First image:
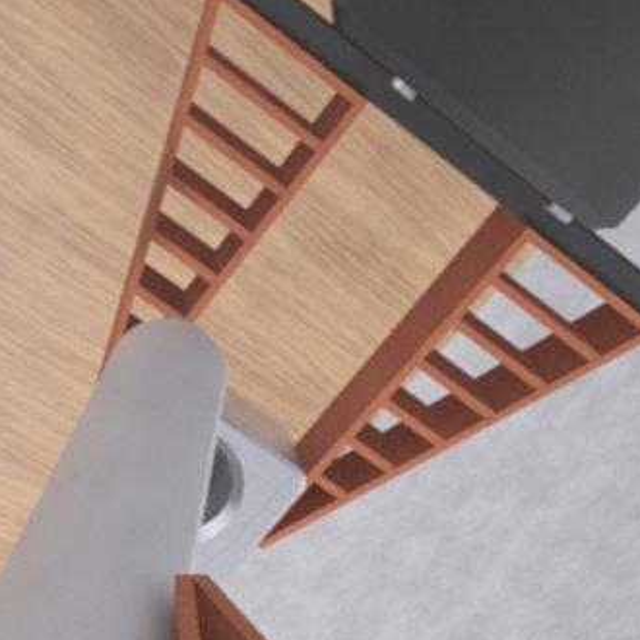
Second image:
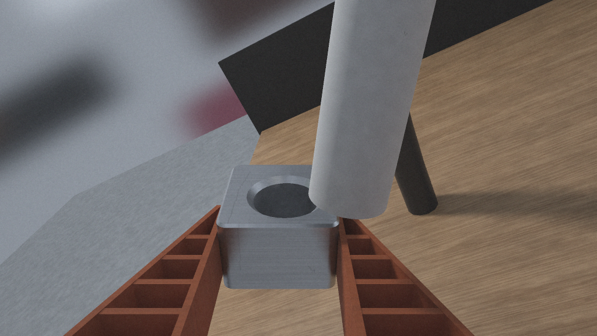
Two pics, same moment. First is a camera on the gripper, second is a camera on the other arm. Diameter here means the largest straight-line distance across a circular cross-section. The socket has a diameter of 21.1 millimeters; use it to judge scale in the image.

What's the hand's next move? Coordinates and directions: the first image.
Swing the held pipe's rear end 7.3° right, pivoting on its tip. Move the held pipe 25 mm away from the camera. Then slide it straight in.
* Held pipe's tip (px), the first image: (167, 375)
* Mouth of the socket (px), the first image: (178, 485)
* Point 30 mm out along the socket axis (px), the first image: (186, 551)
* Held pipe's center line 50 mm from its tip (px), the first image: (133, 476)
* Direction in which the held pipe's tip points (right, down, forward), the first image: [0.13, -0.34, 0.93]
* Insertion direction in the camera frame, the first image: [0.00, -0.35, 0.94]
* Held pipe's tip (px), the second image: (347, 197)
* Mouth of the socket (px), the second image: (285, 194)
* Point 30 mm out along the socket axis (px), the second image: (284, 106)
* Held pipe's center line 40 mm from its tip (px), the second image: (376, 41)
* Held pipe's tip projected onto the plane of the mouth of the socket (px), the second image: (344, 231)
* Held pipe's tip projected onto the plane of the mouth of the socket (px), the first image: (165, 358)
